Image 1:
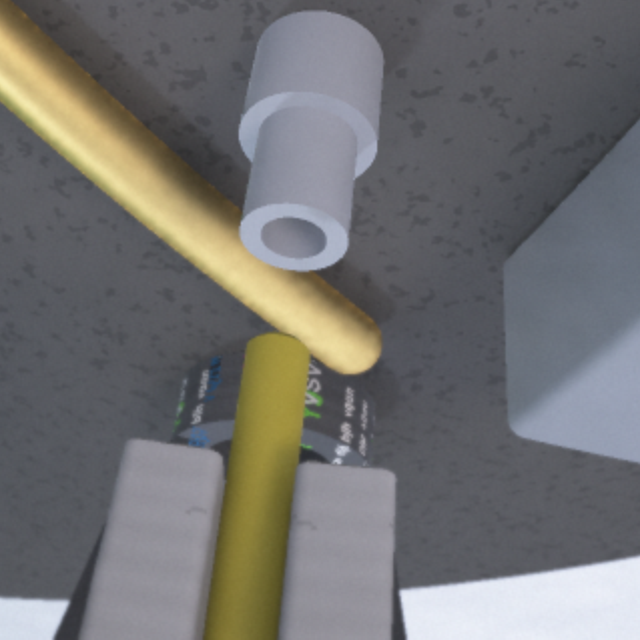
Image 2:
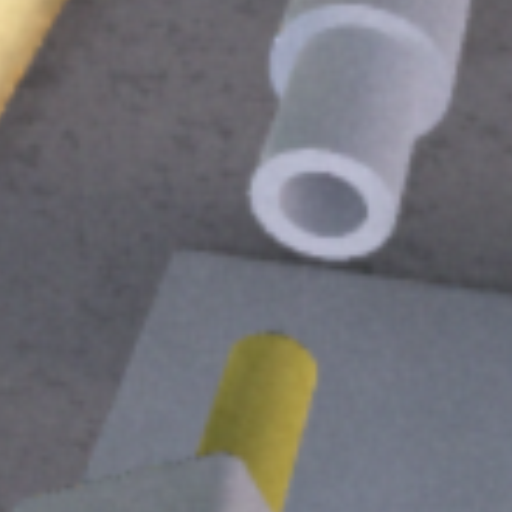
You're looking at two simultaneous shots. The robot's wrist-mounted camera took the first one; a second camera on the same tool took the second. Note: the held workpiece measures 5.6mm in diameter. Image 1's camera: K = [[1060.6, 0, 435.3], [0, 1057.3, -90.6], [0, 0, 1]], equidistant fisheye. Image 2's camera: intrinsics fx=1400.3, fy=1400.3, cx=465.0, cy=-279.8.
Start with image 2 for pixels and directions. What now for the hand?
It's lined up and straight, so push it straight in.
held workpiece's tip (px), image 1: (279, 343)
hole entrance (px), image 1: (293, 238)
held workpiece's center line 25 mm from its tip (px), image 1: (244, 609)
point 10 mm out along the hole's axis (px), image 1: (281, 324)
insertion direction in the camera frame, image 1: [0.02, -0.55, 0.83]
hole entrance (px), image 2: (322, 205)
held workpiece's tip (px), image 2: (276, 352)
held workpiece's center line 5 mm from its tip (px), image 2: (255, 425)
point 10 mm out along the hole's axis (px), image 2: (286, 326)
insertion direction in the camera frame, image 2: [0.14, -0.47, 0.87]
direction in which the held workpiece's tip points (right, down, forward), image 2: [0.14, -0.46, 0.88]
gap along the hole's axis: 12 mm
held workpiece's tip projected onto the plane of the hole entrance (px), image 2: (320, 205)
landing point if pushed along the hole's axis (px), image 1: (293, 239)
